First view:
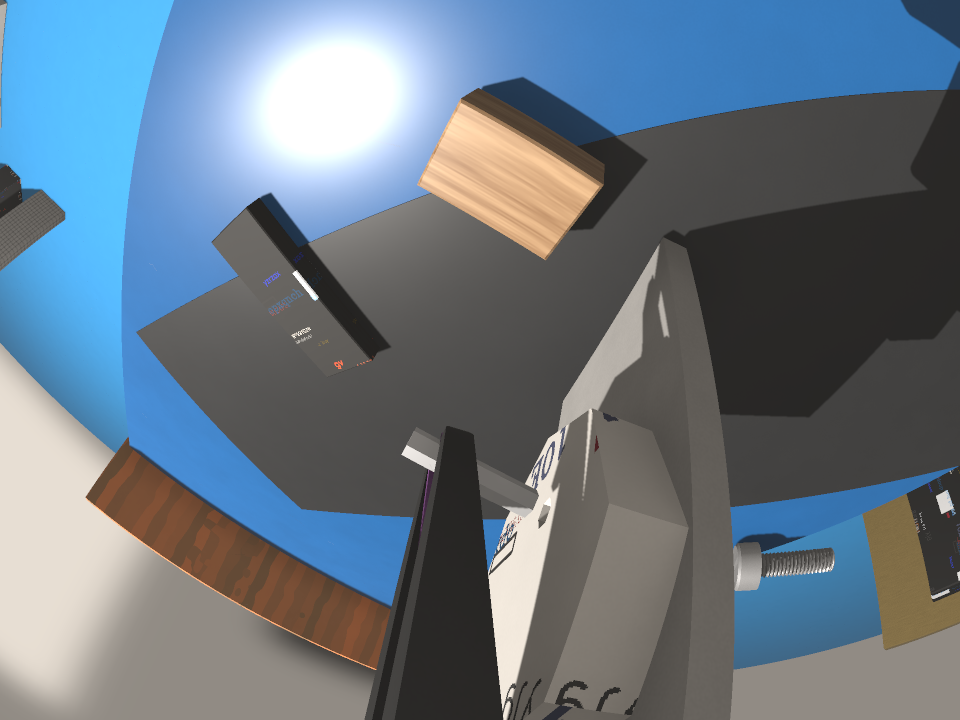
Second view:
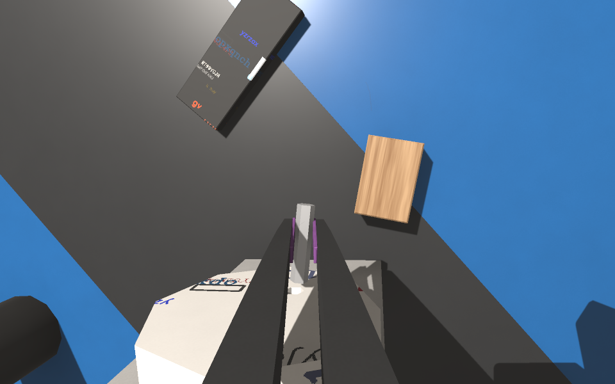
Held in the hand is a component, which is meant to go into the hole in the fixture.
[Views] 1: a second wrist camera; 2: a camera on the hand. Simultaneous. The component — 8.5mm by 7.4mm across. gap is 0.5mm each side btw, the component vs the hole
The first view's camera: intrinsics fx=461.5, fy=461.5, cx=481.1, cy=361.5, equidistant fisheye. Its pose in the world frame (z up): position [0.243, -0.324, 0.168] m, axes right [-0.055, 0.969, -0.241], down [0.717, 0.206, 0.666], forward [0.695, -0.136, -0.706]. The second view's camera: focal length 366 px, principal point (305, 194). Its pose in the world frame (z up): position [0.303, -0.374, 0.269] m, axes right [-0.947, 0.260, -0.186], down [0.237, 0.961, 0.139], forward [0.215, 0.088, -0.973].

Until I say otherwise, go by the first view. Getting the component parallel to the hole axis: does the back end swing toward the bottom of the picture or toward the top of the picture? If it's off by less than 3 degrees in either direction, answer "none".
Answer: down

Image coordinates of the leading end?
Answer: (530, 503)

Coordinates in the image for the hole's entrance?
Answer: (544, 513)

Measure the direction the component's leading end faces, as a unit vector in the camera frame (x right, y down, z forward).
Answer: [0.87, 0.48, 0.06]

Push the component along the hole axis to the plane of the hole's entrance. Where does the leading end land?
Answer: (547, 509)

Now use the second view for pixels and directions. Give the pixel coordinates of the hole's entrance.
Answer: (294, 290)

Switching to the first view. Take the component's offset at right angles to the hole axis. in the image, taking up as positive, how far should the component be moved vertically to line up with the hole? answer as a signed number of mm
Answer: -1.3 mm

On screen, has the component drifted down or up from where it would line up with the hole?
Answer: Up

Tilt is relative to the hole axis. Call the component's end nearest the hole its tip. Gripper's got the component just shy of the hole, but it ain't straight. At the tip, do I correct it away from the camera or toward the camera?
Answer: Toward

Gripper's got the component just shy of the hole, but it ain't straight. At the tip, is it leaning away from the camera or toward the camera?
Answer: Away

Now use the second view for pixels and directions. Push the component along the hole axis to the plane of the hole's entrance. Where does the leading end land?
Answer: (299, 290)

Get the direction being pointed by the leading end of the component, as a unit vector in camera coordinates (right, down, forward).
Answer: [-0.09, 0.99, 0.09]

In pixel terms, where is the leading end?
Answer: (298, 280)

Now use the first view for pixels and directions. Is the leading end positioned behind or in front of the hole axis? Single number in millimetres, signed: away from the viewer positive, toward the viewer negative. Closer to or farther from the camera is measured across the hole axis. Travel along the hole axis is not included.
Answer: -2.3

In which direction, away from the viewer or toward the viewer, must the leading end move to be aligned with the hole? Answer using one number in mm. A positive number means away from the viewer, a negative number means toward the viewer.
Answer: 2.3

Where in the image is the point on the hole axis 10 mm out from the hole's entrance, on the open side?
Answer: (510, 501)

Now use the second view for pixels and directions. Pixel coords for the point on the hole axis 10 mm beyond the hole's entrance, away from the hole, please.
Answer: (293, 270)

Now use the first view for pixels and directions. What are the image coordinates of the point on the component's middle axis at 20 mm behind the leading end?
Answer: (465, 471)

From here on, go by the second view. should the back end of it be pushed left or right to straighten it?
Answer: left

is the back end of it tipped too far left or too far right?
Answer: right
